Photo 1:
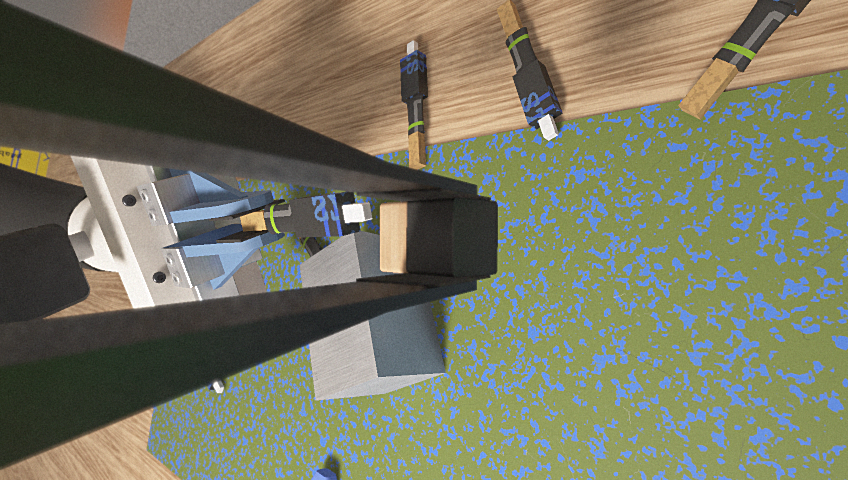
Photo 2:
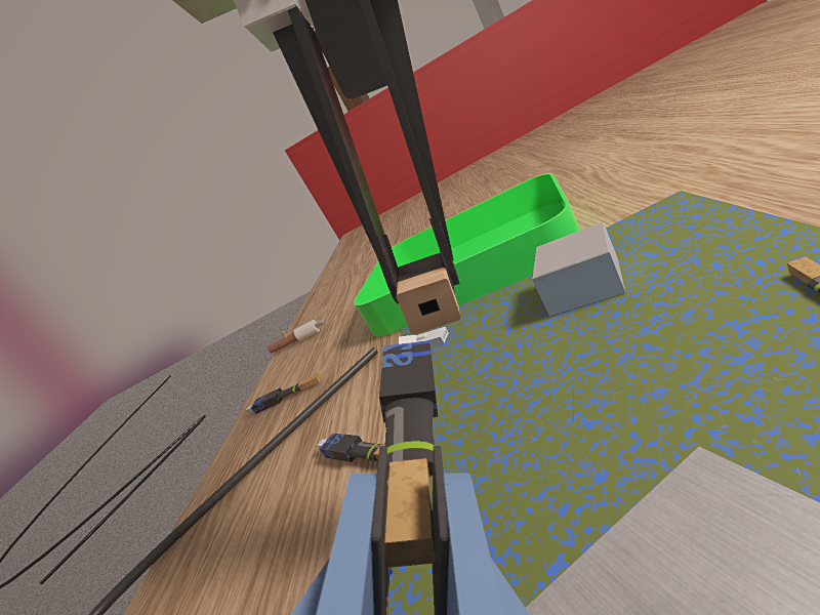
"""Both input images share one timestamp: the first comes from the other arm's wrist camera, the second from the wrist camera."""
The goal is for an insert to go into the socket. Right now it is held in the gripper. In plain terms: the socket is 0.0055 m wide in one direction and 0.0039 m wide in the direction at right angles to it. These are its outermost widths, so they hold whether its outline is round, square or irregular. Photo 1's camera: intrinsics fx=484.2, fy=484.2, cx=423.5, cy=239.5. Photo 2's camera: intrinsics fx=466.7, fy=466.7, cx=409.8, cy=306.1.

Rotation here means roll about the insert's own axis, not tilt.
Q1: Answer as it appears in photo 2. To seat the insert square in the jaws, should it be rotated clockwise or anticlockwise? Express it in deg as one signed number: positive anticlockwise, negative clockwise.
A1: -7

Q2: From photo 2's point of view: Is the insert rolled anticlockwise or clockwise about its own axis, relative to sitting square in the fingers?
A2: Anticlockwise
